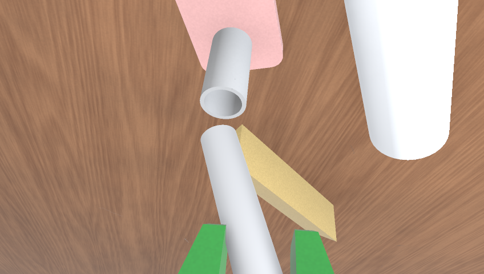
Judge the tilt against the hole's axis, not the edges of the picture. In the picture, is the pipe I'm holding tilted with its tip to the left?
Yes
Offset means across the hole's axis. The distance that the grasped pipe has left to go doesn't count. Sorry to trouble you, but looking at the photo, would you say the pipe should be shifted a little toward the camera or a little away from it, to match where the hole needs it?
toward
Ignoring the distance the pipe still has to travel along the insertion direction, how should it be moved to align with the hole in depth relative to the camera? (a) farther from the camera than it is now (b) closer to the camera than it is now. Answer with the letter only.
b
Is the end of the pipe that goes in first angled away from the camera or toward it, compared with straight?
away
